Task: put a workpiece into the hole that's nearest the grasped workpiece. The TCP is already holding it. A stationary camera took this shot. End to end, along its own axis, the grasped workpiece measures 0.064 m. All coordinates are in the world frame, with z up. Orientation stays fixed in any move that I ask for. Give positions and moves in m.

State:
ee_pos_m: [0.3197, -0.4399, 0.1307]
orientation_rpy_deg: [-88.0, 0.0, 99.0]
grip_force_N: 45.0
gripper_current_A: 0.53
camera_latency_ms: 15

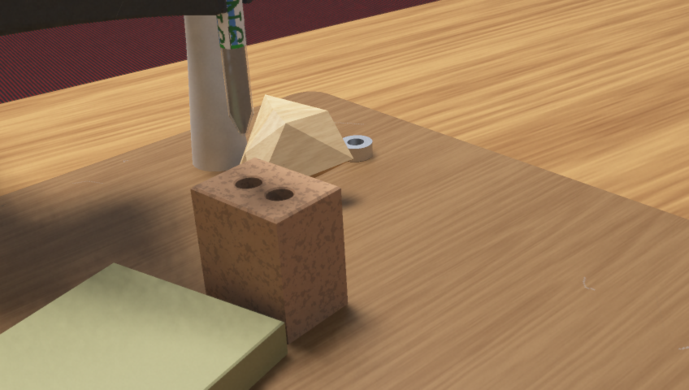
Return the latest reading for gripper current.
0.53 A
